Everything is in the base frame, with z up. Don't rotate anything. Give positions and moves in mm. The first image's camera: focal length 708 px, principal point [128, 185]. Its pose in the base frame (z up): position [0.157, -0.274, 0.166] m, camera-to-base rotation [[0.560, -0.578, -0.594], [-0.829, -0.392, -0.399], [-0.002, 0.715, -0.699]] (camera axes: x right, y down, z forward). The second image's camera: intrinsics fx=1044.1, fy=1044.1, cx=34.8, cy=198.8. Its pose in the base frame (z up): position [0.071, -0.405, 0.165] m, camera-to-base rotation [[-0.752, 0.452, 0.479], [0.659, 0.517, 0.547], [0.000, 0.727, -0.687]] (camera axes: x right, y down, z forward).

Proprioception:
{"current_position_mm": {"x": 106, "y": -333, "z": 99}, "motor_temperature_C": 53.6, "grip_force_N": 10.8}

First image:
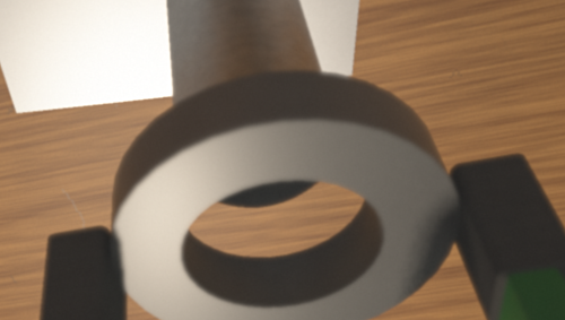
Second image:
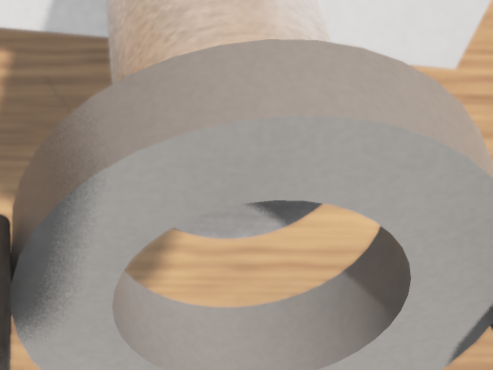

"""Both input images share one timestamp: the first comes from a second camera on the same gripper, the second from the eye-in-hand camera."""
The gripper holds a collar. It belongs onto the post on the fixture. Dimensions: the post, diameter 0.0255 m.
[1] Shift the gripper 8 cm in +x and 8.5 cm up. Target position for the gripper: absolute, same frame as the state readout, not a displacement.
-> {"x": 186, "y": -333, "z": 184}

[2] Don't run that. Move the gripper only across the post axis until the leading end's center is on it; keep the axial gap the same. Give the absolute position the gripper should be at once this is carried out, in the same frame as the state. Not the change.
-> {"x": 106, "y": -332, "z": 99}

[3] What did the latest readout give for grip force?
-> 10.8 N
